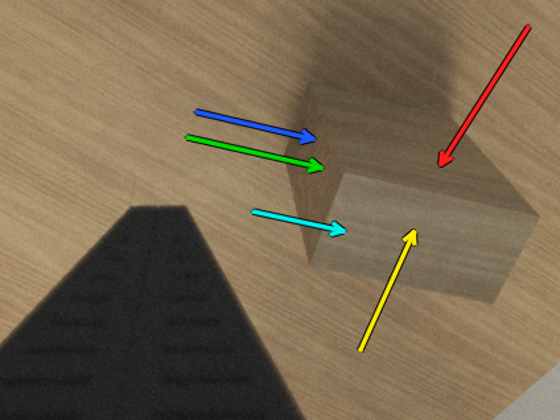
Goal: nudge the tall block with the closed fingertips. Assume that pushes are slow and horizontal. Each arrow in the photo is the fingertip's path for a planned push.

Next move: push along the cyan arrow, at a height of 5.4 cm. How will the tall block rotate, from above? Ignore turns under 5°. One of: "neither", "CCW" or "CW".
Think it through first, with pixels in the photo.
The push goes from [253, 211] to [343, 231].
In the photo, it goes mostly right.
The center of mass is at [390, 180]. Projected to the push's height, it's at [402, 203].
The push's line passes below the center of mass.
Pushing right, below the center of mass, turns it counterclockwise.
Answer: CCW
